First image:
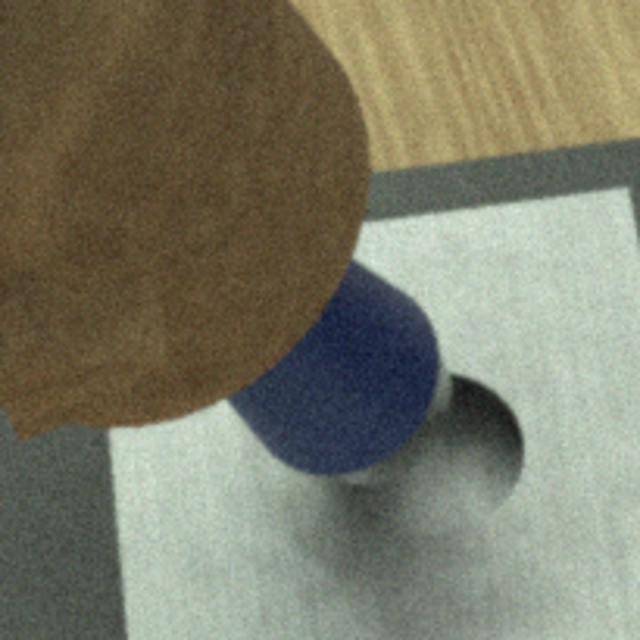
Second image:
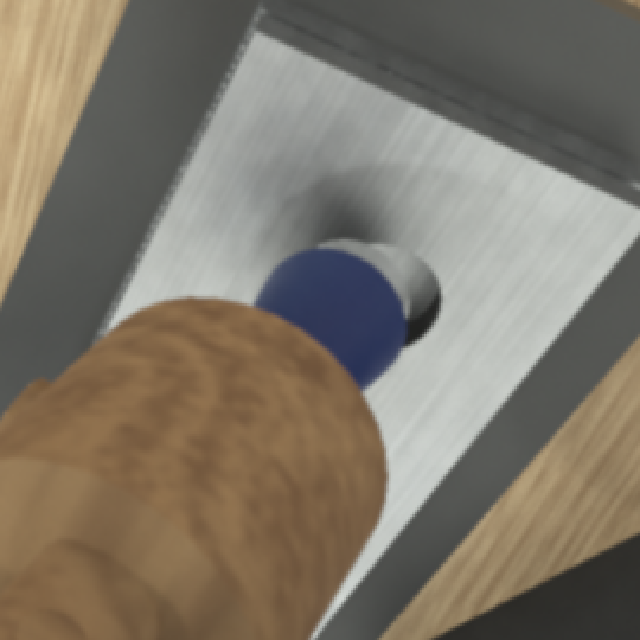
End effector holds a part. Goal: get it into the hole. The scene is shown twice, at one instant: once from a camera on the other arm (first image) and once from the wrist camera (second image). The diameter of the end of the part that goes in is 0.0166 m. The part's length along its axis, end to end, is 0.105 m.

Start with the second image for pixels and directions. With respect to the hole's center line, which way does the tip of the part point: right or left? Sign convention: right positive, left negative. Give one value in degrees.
+17
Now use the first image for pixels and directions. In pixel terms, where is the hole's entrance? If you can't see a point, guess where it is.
(434,451)
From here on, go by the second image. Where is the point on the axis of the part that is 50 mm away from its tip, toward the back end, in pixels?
(199,480)
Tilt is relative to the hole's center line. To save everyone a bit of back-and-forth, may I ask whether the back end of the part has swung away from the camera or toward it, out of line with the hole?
Toward
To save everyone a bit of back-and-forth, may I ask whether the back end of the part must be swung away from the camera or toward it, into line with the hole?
Away
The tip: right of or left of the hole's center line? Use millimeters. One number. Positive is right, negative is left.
-3.2
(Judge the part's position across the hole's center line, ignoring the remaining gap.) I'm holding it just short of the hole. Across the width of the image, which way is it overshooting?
To the left.
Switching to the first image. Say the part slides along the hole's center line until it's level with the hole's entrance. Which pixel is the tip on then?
(384,435)
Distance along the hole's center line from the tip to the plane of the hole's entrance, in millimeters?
5.7 mm
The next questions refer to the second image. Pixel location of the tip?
(351,293)
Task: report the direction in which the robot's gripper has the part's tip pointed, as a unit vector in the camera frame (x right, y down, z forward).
[0.50, -0.48, 0.73]
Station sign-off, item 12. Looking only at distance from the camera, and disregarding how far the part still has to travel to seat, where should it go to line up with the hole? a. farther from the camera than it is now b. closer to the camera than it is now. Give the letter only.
a
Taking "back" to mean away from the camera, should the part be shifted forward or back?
back
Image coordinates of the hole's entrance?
(374,301)
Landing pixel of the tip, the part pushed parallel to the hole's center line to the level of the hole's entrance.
(353,272)
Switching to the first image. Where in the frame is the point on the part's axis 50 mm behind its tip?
(105,163)
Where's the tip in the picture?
(377,408)
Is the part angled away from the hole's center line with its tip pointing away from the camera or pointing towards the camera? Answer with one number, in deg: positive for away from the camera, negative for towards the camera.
+2
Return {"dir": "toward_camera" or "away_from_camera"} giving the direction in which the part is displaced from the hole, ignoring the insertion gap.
{"dir": "away_from_camera"}
